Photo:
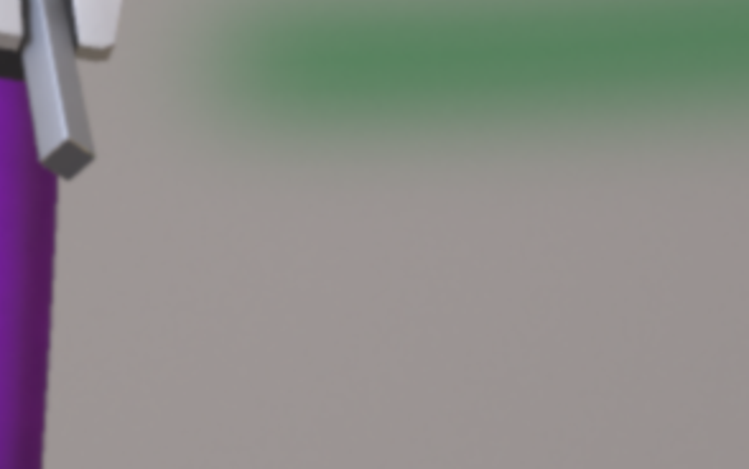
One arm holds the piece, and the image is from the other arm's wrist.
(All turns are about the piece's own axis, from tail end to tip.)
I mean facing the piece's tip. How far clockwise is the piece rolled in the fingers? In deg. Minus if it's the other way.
28.9
